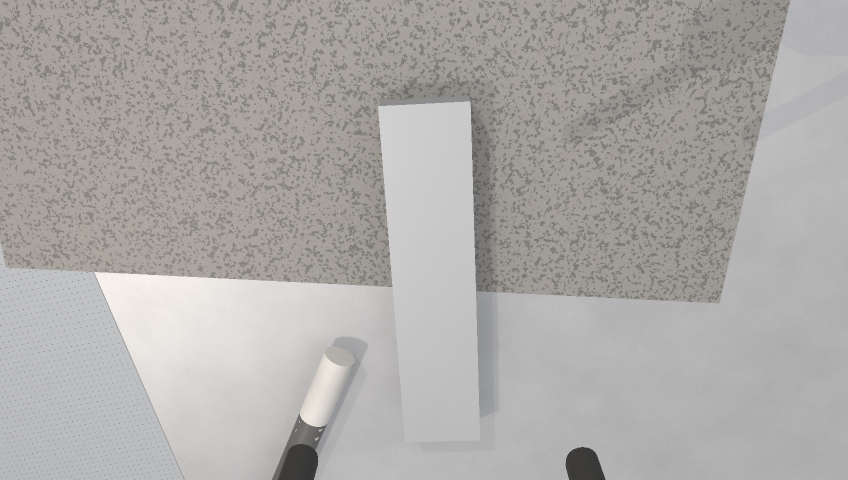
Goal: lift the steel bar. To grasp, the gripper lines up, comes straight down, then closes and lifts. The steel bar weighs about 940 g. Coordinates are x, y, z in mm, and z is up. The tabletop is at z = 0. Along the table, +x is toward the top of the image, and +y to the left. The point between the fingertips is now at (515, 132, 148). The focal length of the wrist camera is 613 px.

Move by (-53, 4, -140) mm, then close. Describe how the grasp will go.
It swings in the fingers, since they grip too far from its center of mass.

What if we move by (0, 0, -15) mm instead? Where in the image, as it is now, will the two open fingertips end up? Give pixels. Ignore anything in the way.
(328, 420) and (554, 422)

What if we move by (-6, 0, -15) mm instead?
(330, 435) and (553, 437)

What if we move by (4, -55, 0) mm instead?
(525, 447) and (777, 450)

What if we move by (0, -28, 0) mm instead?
(424, 457) and (672, 460)

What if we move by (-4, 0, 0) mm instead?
(319, 466) and (563, 469)

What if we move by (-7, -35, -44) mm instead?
(448, 385) and (643, 386)

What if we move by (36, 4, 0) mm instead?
(292, 336) and (558, 338)
